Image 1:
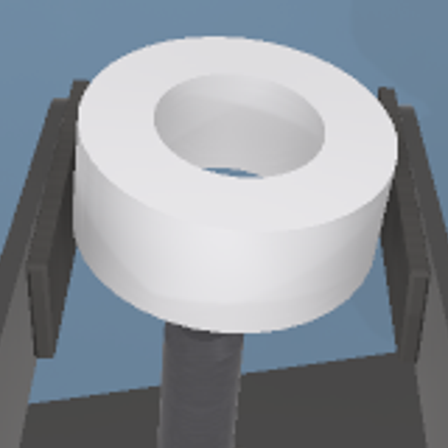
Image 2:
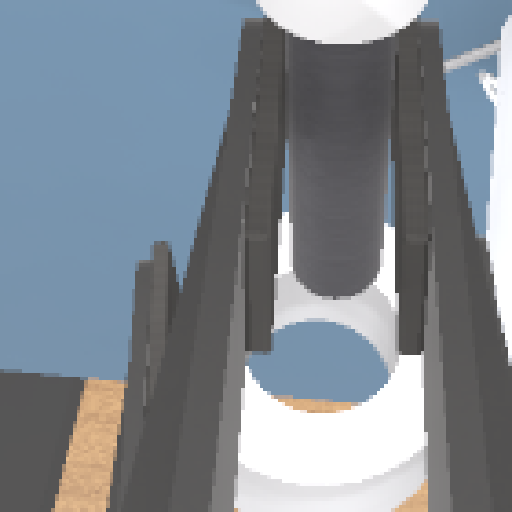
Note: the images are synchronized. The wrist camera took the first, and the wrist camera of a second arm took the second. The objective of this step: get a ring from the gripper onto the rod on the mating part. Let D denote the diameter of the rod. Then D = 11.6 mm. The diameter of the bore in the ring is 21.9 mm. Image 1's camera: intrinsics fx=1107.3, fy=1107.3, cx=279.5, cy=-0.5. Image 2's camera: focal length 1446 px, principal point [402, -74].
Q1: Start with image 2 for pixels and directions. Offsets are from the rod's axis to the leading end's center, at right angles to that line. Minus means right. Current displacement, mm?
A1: 1.8 mm

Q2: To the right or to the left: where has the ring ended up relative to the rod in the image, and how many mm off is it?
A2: To the left, 1.8 mm

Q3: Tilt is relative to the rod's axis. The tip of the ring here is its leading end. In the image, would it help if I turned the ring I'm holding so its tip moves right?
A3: No
